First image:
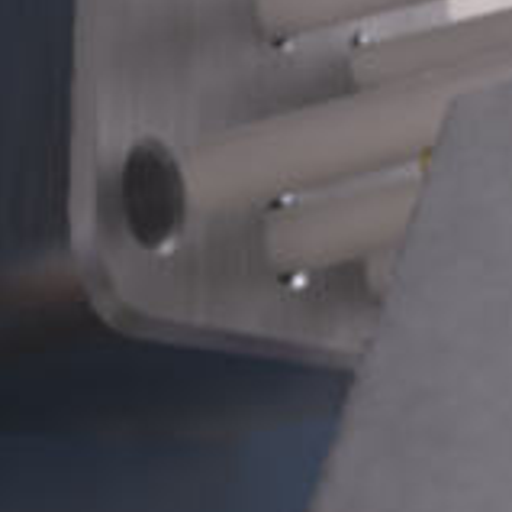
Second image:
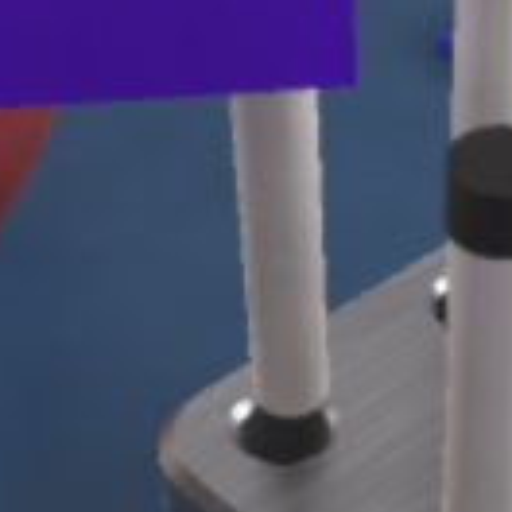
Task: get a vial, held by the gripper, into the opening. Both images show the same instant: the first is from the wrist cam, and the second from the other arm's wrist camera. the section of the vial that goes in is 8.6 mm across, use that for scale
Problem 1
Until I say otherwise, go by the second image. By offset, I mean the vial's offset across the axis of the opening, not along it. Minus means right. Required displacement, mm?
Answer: 1.1 mm

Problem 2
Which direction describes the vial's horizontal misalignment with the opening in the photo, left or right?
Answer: Right

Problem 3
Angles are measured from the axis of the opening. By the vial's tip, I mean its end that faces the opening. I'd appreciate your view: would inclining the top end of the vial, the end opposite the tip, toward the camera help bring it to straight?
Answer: Yes
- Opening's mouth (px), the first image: (155, 195)
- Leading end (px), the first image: (201, 179)
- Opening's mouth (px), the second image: (283, 425)
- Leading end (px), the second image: (291, 394)
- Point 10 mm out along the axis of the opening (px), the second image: (279, 363)
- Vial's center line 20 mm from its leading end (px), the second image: (282, 254)
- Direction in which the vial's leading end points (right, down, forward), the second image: [-0.01, 0.68, 0.73]
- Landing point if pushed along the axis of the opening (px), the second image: (293, 425)
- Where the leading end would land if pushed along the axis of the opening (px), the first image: (159, 189)

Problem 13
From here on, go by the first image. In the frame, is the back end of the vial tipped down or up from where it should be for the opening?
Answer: up

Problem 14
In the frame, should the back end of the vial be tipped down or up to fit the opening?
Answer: down
